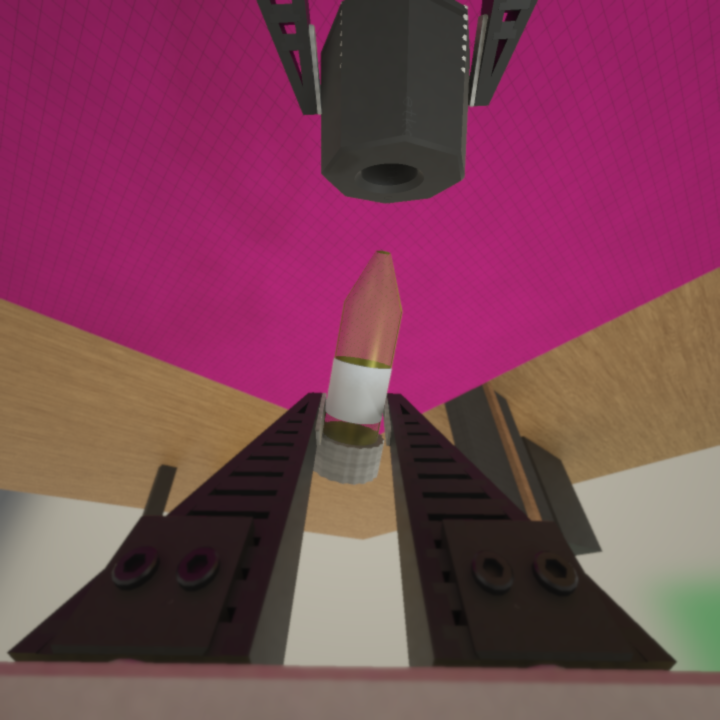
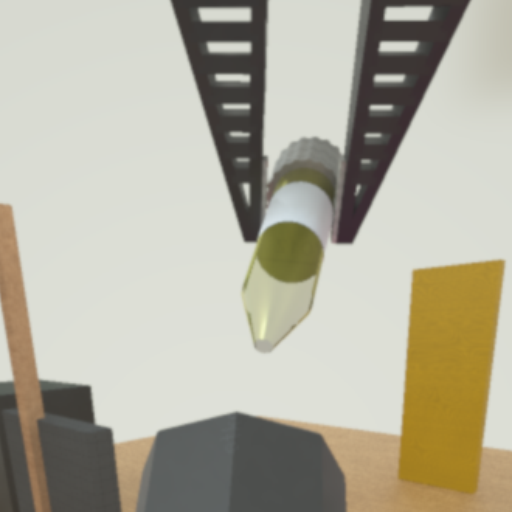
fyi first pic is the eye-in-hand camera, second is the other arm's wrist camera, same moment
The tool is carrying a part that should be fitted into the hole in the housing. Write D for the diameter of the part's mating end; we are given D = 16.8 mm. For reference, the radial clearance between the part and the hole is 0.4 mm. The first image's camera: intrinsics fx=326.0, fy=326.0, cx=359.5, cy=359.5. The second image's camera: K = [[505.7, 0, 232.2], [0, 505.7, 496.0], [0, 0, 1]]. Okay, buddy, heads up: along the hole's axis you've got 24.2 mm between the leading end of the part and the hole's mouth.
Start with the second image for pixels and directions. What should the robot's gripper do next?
Tilt the part's tail end 10° left, pivoting on its tip. Shift the part 1.9 mm left and 12.9 mm to the far side. Then push it straight in.
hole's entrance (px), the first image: (389, 180)
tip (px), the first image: (383, 252)
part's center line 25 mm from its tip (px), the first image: (366, 341)
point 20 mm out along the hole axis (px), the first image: (387, 247)
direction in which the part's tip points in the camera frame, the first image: [0.18, -0.98, -0.13]
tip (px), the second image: (263, 346)
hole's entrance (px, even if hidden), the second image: (247, 471)
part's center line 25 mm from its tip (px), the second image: (284, 270)
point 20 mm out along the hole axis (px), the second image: (252, 398)
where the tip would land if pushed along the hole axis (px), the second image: (258, 439)
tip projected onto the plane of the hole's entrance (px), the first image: (385, 159)
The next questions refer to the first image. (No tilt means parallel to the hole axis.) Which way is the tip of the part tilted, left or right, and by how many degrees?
Right, 10 degrees
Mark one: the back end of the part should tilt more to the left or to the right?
right
